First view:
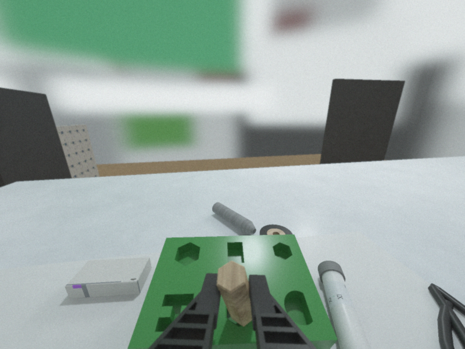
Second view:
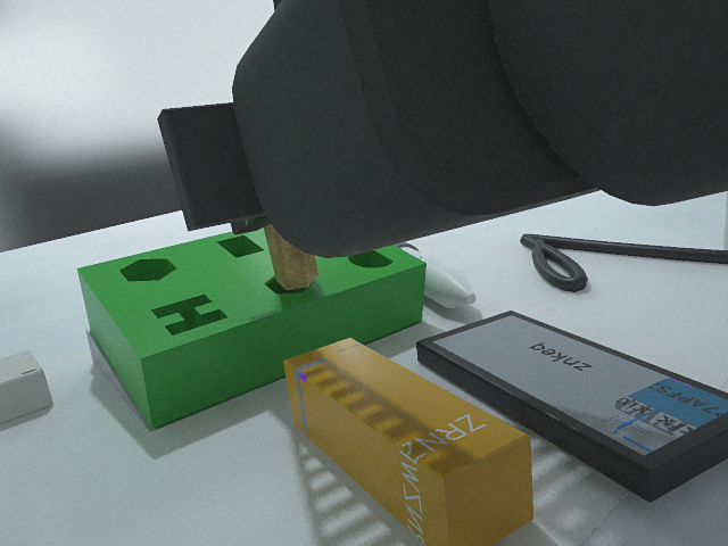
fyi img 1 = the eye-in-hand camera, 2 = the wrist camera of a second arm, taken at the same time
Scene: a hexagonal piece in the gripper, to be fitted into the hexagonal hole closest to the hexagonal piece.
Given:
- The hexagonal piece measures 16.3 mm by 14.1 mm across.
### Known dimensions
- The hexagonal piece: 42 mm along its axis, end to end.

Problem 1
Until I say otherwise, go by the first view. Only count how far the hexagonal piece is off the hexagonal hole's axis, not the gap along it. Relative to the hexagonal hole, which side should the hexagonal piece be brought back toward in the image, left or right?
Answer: Left
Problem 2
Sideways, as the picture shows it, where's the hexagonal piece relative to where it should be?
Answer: Too far right
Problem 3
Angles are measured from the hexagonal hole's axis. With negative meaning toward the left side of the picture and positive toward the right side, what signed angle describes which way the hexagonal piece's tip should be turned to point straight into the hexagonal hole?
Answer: -10°
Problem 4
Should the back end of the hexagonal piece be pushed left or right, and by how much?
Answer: Right, 10°
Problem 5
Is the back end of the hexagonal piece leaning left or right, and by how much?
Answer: Left, 10°
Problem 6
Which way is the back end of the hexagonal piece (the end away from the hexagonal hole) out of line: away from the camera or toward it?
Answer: Toward it
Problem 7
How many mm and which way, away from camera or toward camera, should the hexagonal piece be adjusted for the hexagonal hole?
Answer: 1.2 mm away from the camera.
